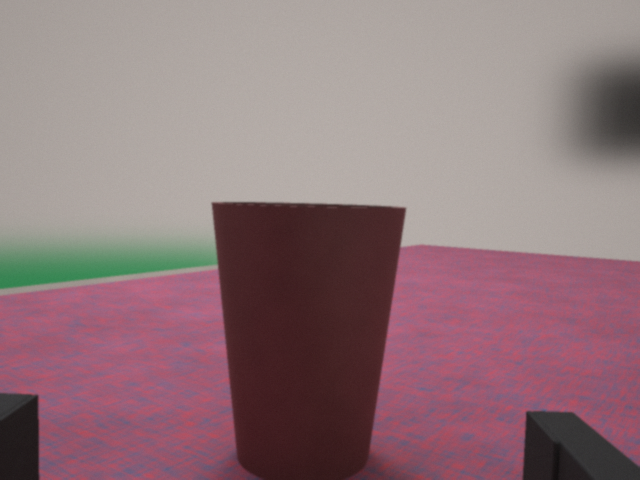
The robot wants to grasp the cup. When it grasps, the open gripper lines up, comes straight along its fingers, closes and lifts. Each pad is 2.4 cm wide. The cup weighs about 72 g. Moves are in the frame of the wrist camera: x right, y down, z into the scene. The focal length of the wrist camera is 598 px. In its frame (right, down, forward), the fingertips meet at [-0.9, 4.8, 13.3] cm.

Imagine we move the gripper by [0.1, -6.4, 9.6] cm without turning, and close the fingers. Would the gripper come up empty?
No

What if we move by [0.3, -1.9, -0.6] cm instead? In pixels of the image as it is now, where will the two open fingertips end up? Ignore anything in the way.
[38, 369] and [546, 385]

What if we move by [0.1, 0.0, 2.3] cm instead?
[83, 415] and [494, 429]

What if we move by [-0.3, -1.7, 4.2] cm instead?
[96, 339] and [463, 351]

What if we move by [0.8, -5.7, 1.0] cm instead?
[93, 196] and [542, 209]

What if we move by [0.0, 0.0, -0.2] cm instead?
[35, 448] and [525, 465]

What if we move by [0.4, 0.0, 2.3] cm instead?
[96, 415] and [509, 429]
